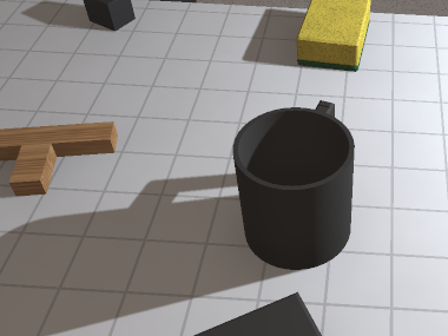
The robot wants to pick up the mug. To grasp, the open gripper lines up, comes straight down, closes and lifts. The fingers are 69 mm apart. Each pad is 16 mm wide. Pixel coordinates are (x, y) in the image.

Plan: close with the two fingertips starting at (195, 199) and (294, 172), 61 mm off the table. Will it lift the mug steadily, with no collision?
Yes
